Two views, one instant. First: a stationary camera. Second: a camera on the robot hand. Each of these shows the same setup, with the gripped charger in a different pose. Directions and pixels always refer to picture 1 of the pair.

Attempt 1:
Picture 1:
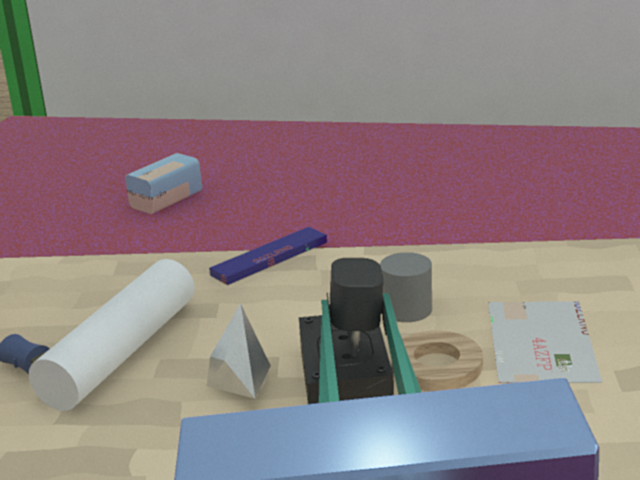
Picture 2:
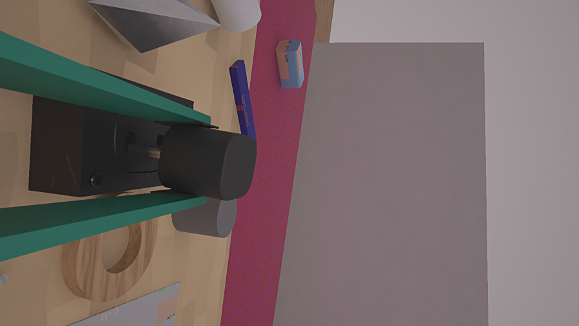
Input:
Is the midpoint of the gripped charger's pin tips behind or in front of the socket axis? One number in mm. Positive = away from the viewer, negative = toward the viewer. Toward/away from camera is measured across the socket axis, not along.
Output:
0.2

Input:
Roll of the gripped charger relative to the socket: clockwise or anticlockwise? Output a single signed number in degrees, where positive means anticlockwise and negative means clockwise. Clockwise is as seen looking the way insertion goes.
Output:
-2.0

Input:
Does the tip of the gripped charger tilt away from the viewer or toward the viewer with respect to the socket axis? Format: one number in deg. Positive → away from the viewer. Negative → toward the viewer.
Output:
-0.4

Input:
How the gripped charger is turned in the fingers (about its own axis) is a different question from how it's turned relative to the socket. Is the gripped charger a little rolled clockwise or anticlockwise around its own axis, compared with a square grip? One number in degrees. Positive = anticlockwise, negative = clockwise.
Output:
0.0

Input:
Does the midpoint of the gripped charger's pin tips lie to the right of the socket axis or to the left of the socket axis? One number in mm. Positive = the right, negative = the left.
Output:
4.2

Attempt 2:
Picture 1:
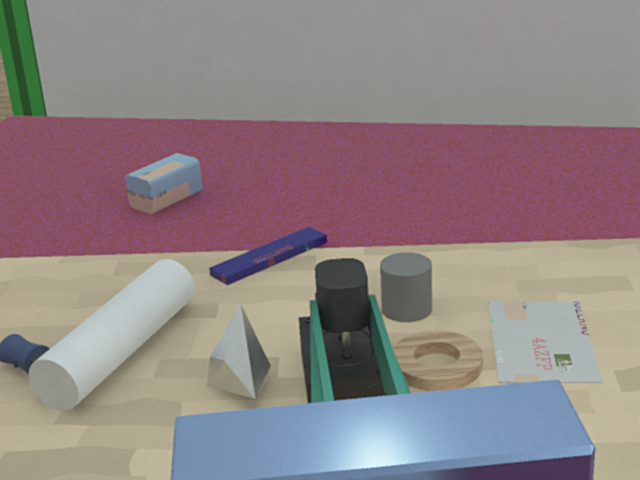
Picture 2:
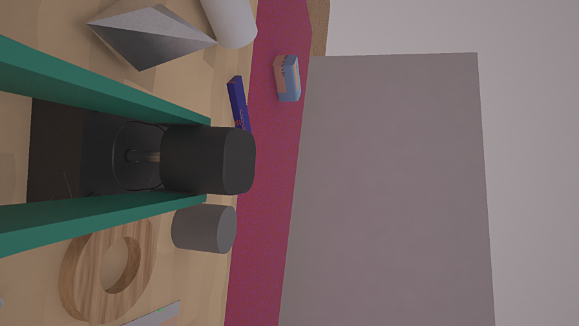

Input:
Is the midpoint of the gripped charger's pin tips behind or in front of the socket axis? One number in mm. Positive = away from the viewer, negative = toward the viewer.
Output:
0.3

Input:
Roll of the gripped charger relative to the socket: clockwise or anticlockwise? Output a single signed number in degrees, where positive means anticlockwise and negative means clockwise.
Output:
0.0

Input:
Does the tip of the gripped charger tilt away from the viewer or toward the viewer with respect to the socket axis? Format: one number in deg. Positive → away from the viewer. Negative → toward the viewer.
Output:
0.0

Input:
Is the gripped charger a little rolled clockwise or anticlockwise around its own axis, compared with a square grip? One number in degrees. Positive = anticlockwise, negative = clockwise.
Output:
0.0

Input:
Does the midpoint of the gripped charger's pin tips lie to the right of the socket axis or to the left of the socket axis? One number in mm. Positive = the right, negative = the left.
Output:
0.0

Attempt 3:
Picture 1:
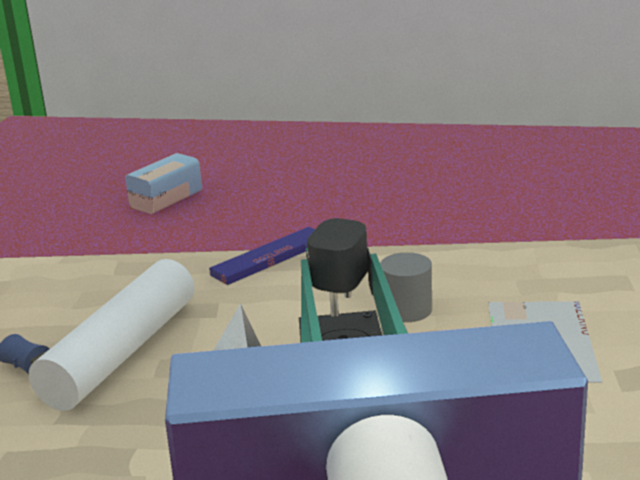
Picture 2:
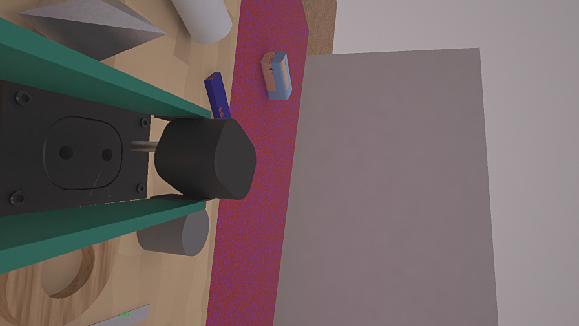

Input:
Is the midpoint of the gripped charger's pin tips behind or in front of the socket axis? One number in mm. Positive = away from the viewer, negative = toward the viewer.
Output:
13.8

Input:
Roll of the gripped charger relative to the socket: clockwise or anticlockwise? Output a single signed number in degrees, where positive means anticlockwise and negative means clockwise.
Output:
-28.1

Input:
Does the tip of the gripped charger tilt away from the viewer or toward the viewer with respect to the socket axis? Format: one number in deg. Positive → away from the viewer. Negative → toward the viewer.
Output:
3.1

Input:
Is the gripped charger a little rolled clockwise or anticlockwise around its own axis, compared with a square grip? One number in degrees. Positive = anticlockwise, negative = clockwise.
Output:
-28.0

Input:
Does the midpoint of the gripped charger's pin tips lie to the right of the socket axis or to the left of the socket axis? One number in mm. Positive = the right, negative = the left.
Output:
-0.6

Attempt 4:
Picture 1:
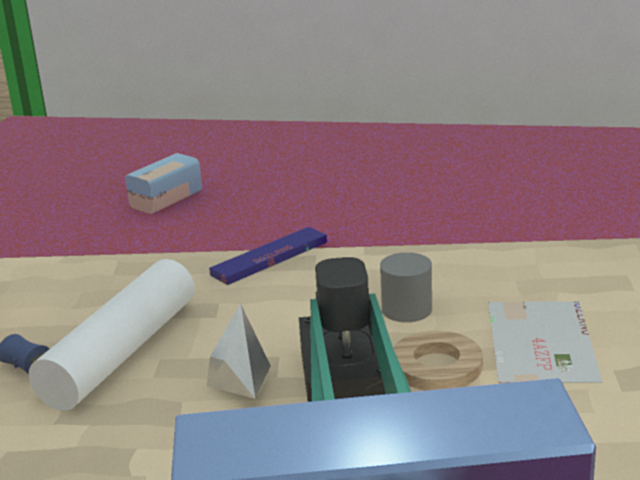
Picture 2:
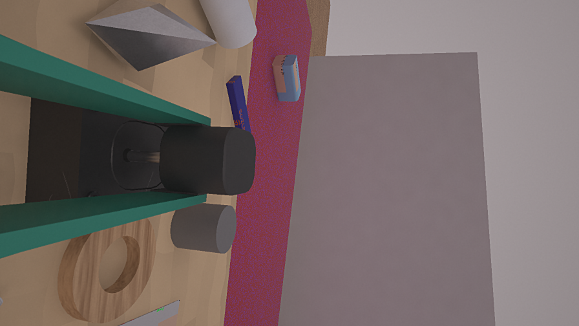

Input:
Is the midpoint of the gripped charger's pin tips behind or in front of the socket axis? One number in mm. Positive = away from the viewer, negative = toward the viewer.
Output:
0.3

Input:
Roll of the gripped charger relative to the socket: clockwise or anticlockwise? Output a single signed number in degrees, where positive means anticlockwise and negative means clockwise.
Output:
0.0

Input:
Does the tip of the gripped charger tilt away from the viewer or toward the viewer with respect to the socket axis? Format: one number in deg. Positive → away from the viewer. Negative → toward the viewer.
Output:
0.1

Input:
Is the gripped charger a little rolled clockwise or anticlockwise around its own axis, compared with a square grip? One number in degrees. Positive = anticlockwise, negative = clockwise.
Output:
0.0

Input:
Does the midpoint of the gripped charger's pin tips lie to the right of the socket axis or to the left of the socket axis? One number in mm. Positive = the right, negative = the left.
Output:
0.2

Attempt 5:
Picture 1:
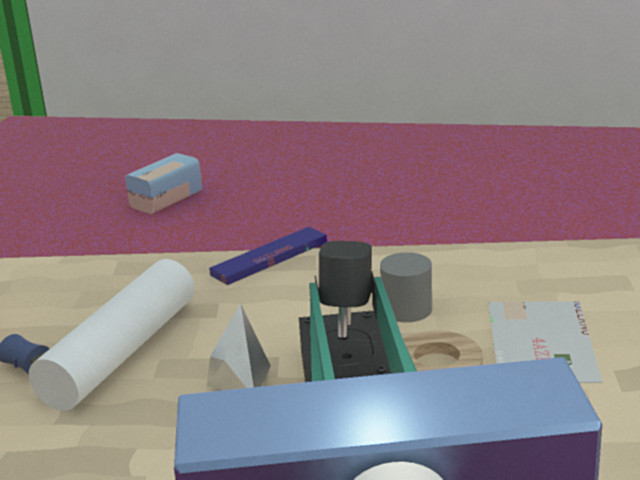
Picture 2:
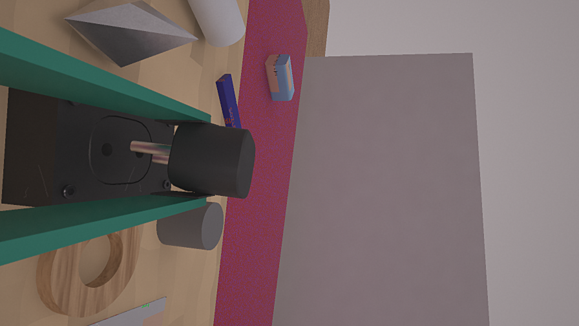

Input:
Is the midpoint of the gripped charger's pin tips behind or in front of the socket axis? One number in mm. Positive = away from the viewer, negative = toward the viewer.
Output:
-2.2

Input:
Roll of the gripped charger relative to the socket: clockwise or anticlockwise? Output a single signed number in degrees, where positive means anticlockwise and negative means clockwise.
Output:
-13.2

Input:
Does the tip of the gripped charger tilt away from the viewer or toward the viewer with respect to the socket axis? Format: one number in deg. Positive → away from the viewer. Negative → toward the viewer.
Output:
-11.2

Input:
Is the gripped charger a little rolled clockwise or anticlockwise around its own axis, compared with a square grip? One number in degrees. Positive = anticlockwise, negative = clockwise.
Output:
-13.0

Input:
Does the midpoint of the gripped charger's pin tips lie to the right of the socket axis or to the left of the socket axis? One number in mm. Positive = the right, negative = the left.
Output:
0.3

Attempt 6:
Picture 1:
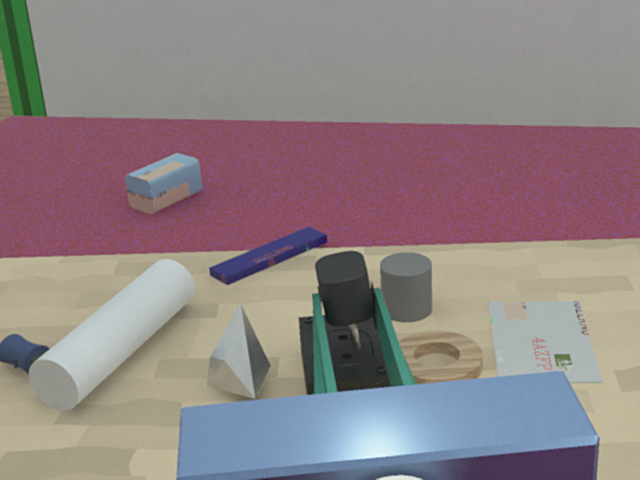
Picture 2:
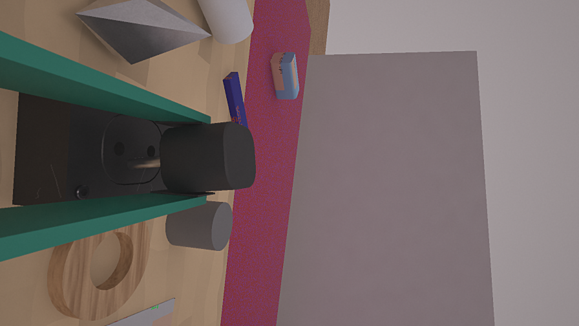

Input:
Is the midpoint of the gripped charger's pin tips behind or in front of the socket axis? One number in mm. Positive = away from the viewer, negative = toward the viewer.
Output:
3.4

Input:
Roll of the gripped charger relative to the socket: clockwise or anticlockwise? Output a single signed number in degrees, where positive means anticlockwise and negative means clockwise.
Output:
0.0

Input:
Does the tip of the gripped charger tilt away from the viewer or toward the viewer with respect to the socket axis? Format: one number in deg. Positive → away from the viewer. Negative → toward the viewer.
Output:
0.1

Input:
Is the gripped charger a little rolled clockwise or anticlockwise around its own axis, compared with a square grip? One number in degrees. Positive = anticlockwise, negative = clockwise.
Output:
0.0

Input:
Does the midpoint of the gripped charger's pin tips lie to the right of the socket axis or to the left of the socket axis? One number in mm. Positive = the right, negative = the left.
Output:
5.5
